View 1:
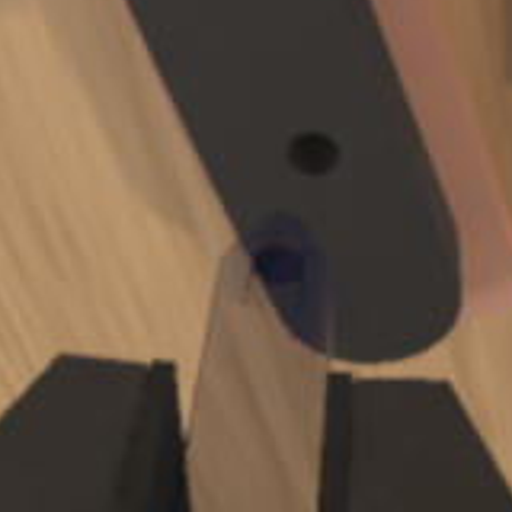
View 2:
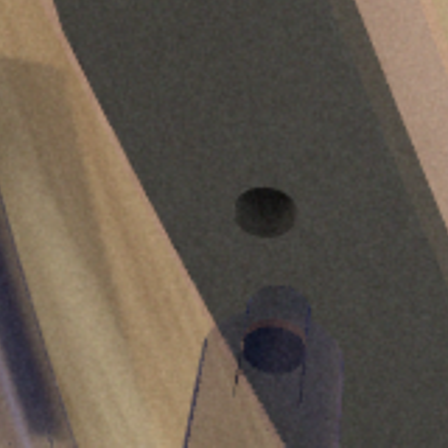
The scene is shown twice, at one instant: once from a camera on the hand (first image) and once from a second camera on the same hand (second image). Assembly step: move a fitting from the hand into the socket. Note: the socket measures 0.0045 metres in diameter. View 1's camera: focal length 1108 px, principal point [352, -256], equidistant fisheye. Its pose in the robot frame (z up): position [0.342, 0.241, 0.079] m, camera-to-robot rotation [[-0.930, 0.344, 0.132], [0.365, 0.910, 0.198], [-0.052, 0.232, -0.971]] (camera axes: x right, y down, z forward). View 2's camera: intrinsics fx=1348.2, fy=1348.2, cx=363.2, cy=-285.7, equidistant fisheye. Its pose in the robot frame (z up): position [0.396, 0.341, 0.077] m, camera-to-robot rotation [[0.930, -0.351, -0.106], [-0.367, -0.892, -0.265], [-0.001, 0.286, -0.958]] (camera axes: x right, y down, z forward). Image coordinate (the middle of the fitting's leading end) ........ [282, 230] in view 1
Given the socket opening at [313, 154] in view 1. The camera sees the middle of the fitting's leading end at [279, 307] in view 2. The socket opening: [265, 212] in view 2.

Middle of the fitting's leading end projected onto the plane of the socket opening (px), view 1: [295, 155]
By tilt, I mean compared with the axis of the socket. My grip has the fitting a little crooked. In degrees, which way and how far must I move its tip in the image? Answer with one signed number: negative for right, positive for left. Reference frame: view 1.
-2°
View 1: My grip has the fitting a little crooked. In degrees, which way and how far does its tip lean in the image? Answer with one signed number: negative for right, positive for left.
2°
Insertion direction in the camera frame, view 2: [0.00, -0.29, 0.96]
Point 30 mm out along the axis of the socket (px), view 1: [273, 416]
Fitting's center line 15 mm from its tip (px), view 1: [264, 371]
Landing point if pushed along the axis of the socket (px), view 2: [287, 210]
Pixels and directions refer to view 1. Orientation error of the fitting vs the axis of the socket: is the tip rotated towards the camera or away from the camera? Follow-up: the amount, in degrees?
Towards, 1°
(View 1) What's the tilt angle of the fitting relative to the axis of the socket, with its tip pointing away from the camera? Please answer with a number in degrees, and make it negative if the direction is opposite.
-1
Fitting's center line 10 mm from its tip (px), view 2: [265, 416]
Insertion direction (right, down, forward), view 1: [0.05, -0.23, 0.97]
